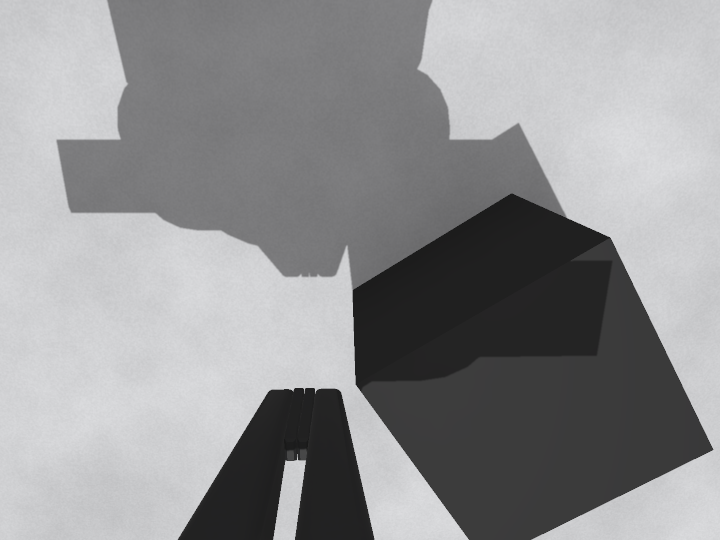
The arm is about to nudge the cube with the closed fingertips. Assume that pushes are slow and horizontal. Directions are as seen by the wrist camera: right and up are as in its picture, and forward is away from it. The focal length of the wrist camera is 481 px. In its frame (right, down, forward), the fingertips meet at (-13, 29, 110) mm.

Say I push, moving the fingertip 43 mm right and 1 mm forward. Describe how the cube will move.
It slides, and turns clockwise by about 10° (seen from above).

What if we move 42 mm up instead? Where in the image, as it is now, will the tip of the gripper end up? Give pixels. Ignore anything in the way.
(304, 212)

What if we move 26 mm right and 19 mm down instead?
(418, 478)

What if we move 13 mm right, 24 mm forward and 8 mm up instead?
(363, 346)

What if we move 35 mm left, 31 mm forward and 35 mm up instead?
(198, 248)
